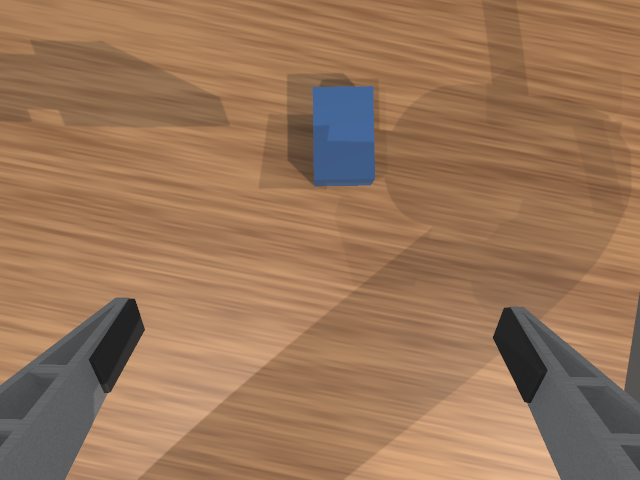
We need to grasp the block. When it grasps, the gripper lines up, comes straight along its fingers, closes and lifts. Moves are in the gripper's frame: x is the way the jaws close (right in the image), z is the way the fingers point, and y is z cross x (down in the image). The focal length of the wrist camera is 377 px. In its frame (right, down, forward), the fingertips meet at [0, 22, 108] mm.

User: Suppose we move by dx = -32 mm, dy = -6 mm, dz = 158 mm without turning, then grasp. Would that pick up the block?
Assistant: No

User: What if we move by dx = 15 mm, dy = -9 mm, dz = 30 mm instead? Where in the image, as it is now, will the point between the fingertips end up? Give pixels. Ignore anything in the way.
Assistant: [365, 238]

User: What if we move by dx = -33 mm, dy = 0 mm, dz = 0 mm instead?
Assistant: [203, 315]
